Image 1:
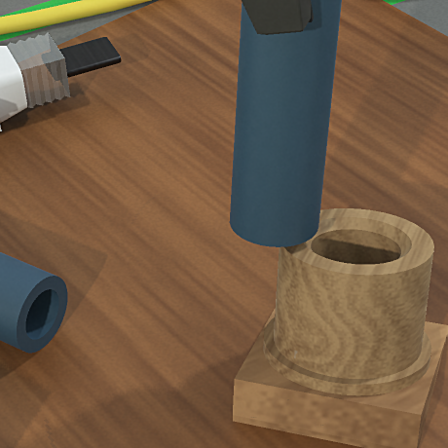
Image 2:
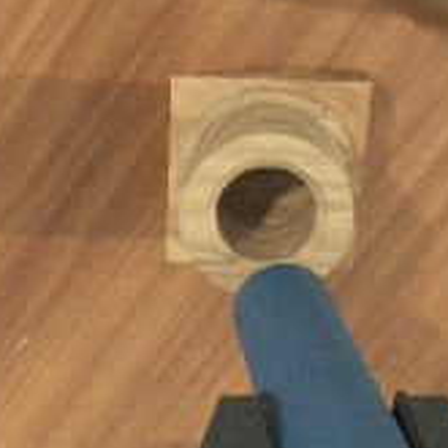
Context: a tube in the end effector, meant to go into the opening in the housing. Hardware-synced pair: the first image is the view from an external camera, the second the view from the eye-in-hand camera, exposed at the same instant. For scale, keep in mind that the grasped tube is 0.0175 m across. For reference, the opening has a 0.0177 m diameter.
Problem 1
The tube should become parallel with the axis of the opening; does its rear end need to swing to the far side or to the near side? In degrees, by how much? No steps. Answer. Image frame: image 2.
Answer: far side, 1.7°

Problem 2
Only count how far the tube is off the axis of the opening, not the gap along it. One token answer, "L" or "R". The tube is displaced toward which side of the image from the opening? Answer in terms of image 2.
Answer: R

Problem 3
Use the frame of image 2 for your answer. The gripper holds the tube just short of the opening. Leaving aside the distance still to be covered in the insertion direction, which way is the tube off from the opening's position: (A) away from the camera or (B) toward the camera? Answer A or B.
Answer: A

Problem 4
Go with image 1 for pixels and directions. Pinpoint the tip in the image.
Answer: x=274, y=222

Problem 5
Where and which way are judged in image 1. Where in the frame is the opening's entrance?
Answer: x=356, y=240

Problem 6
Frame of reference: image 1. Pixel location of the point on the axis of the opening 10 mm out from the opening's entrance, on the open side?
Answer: x=361, y=193

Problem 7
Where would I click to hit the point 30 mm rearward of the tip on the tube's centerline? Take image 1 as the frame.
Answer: x=285, y=83

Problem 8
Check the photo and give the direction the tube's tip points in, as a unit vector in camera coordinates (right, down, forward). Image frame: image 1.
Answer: [-0.01, 0.81, 0.58]

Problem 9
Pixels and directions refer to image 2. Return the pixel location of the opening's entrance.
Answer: x=265, y=218

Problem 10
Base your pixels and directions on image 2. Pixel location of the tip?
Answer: x=281, y=309

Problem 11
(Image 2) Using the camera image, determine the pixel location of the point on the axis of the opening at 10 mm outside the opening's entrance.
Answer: x=266, y=238

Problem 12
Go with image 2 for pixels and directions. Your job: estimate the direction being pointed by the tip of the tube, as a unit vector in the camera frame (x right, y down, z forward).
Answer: [0.00, -0.41, 0.91]

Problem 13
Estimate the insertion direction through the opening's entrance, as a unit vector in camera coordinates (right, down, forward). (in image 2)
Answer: [0.12, -0.44, 0.89]

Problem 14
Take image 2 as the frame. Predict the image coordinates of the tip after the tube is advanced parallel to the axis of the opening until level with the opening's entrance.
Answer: x=281, y=303

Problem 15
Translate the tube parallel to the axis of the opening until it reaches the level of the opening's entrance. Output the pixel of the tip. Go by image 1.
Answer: x=273, y=235

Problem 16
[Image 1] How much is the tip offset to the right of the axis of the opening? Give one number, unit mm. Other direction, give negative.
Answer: -16.3

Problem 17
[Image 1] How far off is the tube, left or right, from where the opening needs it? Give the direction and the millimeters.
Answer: 16.3 mm left
